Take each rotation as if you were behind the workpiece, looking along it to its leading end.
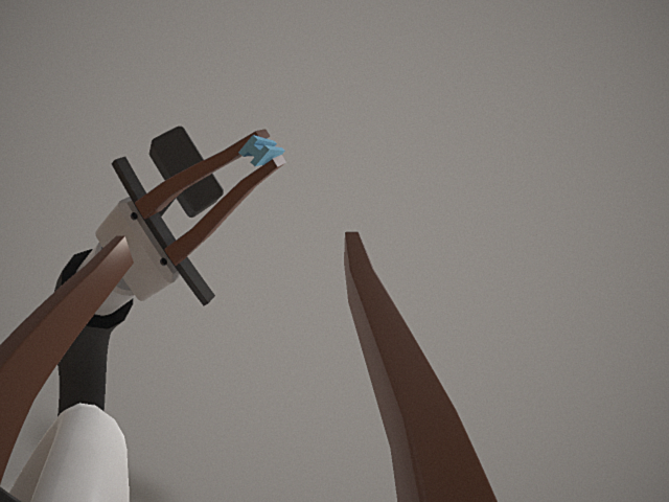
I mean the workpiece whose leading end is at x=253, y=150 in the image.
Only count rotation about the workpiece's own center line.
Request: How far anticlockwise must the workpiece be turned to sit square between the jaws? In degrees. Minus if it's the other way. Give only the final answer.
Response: 17
